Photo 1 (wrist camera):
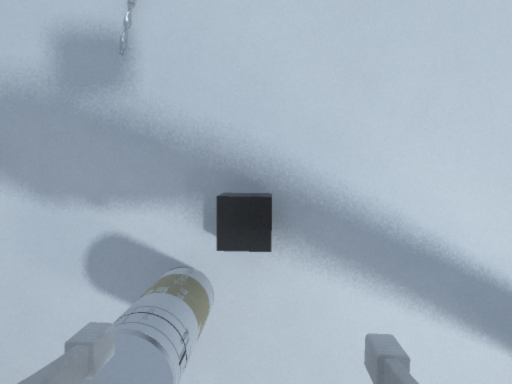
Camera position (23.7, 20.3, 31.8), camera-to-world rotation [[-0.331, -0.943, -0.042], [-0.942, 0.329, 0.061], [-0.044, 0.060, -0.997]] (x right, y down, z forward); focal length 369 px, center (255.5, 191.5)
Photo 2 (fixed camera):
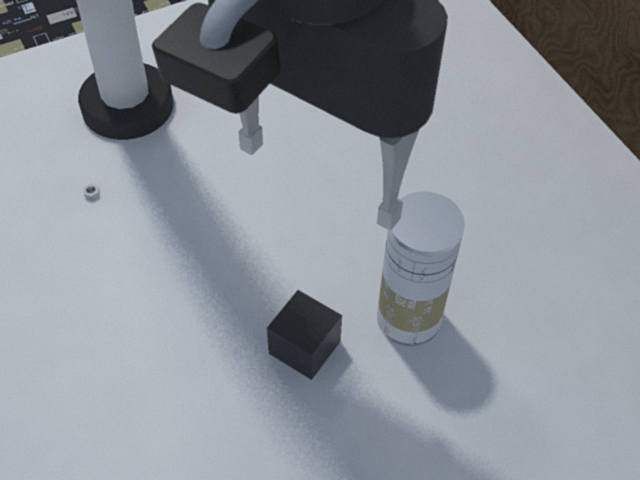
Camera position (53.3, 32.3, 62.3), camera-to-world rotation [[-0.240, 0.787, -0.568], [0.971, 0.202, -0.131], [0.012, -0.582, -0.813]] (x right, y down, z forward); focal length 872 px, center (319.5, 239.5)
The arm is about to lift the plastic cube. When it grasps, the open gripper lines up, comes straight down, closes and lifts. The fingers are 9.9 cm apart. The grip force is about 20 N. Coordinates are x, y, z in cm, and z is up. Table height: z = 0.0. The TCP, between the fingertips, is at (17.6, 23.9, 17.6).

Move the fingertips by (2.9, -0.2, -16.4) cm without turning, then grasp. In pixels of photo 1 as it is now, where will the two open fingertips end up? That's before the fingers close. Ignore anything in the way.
(188, 217) and (306, 220)

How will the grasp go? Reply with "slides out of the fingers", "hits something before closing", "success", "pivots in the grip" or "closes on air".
success
